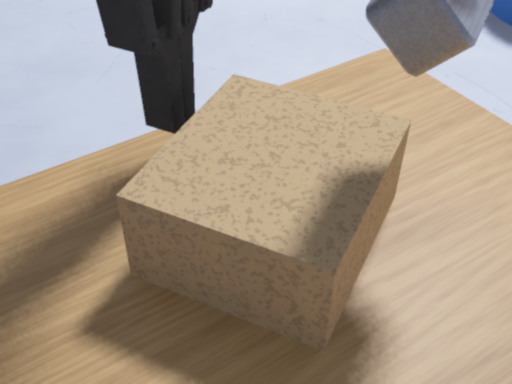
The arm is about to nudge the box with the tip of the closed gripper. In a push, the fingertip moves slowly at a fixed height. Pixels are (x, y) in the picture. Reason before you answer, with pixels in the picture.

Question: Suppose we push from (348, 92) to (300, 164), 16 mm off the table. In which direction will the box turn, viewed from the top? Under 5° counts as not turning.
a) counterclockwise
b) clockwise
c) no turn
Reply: Center of mass: (273, 196)
The line of the push goes through the center of mass.
That leaves almost no lever to turn it.
Answer: c
